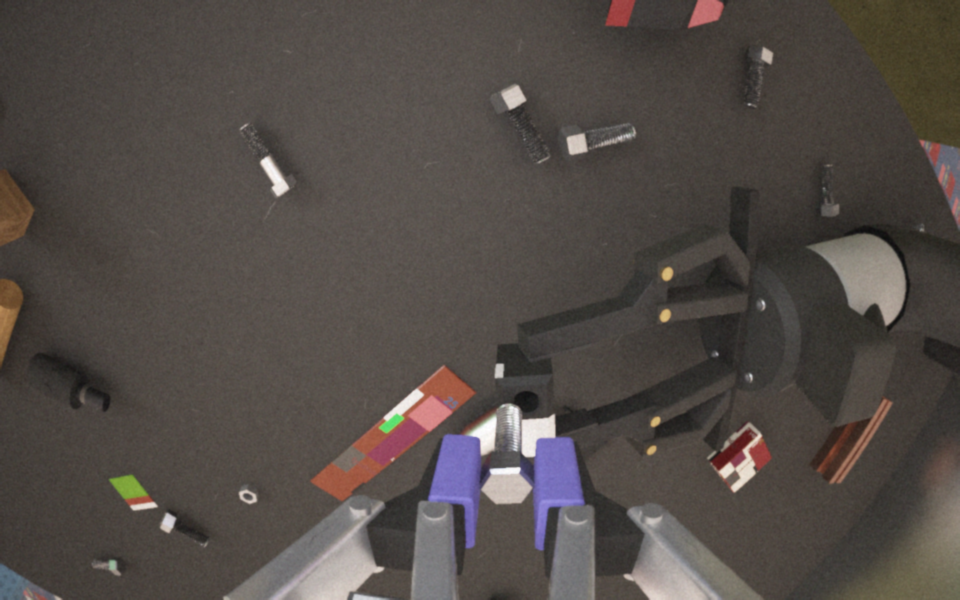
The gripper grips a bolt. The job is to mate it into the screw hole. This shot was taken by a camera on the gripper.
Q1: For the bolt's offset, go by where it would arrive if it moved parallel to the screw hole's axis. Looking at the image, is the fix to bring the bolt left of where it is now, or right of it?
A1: The fix is to bring it right.
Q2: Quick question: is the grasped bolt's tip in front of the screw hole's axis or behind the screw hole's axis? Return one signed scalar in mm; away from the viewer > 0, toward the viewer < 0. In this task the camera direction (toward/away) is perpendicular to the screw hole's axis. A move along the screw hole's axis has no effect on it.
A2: 2.0
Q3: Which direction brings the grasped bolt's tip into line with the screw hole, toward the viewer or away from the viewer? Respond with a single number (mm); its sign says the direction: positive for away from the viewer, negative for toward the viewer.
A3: -2.0
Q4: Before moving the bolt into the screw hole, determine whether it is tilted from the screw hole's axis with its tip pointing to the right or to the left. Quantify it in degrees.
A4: 0°
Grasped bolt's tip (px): (509, 413)
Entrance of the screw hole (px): (526, 403)
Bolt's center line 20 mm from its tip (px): (507, 458)
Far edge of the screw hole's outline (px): (526, 413)
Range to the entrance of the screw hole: 13.6 cm
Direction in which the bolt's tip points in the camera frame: [0.05, -0.37, 0.93]
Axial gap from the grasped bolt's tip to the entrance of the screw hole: 2.6 mm
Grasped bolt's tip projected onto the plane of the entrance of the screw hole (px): (509, 408)
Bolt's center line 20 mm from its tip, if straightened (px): (507, 458)
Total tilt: 0°
